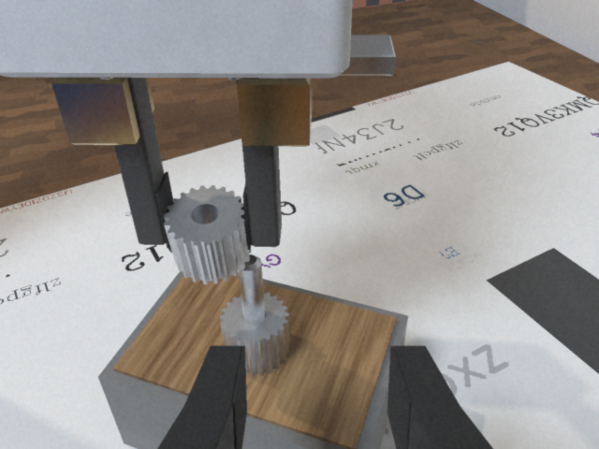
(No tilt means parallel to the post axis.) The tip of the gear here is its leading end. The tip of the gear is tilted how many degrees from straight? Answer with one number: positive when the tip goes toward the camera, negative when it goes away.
-10°
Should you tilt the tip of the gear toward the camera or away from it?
toward
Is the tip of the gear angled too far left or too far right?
Too far right
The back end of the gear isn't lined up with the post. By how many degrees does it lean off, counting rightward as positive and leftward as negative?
-2°
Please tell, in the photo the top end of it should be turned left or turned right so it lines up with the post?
right
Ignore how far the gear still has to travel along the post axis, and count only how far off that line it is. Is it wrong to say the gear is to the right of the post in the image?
Yes
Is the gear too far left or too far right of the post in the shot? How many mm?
Left, 13 mm
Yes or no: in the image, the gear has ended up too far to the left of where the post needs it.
Yes
